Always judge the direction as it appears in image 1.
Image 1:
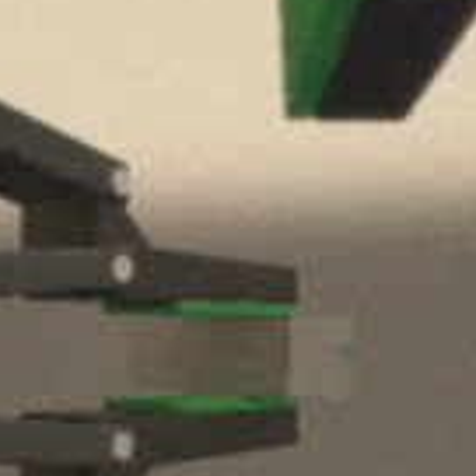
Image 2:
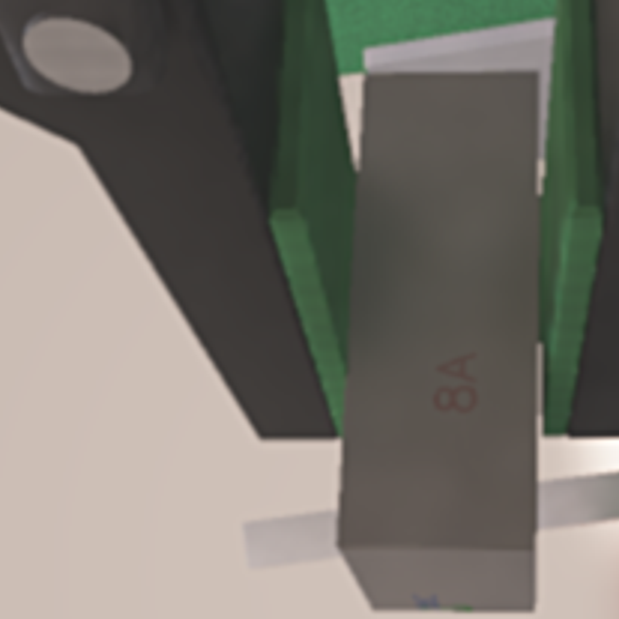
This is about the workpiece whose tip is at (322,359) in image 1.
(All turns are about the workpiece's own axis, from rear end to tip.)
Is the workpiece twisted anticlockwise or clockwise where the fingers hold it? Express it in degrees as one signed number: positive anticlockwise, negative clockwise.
-2.2
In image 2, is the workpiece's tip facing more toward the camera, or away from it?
Away
